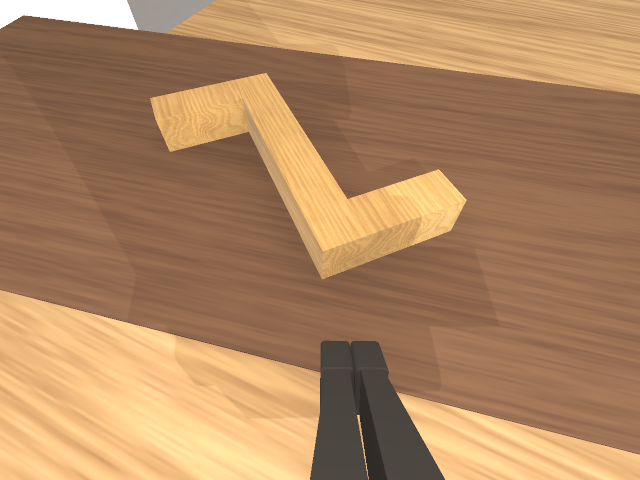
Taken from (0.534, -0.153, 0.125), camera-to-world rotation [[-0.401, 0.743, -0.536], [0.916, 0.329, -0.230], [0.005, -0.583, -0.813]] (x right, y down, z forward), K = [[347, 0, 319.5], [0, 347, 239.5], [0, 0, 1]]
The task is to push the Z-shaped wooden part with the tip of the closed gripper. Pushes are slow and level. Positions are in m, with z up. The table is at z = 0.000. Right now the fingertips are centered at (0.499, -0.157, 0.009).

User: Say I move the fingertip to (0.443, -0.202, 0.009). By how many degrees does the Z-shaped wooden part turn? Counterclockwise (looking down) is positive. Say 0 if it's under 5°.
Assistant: 0
